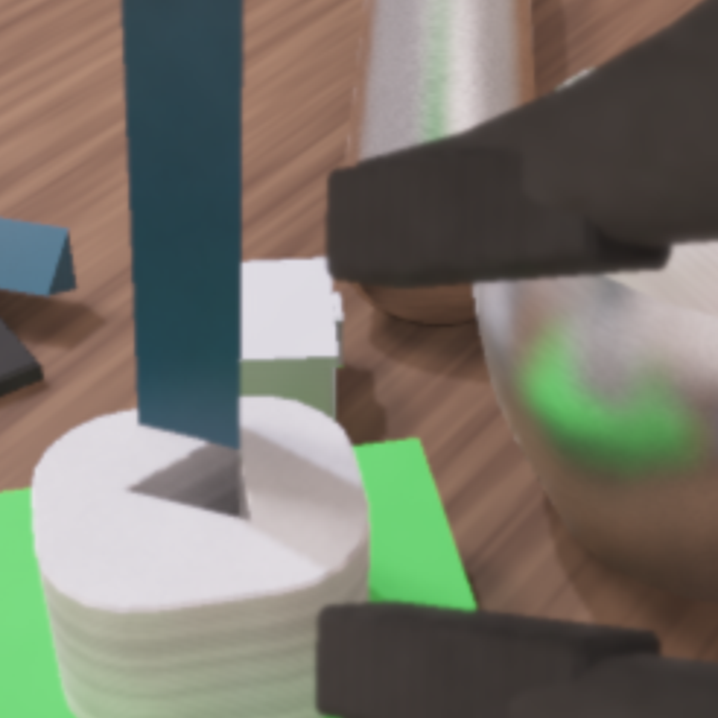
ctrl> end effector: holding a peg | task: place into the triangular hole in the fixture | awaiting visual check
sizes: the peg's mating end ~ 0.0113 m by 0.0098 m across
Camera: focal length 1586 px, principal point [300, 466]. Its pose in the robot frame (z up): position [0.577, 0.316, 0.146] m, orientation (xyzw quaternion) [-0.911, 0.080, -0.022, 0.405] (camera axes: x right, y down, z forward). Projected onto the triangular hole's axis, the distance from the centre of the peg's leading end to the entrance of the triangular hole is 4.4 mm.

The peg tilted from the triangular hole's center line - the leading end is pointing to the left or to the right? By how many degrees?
Left, 3.7°
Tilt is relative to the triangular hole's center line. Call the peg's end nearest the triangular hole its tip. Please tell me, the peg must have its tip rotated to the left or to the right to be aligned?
To the right.
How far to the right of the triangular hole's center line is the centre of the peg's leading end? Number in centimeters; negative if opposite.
0.04
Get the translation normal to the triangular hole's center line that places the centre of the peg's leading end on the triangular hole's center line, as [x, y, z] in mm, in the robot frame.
[-0.6, -3.9, 0.0]
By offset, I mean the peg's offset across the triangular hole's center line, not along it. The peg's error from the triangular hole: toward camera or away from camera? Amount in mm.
Away from camera, 3.9 mm.
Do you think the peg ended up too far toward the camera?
No
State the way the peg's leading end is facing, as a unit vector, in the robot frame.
[-0.07, -0.11, -0.99]
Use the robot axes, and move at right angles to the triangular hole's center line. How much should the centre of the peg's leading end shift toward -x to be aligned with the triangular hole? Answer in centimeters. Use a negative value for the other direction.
0.06
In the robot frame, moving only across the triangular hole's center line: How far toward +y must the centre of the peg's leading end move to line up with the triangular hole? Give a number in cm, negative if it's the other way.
-0.39
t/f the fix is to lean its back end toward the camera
true
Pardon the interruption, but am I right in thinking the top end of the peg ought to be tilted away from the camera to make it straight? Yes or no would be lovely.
No
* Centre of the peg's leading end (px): [202, 421]
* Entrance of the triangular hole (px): [203, 478]
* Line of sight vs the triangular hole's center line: 47.6°
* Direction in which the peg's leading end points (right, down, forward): [-0.03, 0.82, 0.58]
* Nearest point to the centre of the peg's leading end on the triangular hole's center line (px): [200, 446]
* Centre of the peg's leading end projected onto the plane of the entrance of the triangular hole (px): [205, 453]
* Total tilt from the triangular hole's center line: 7.5°
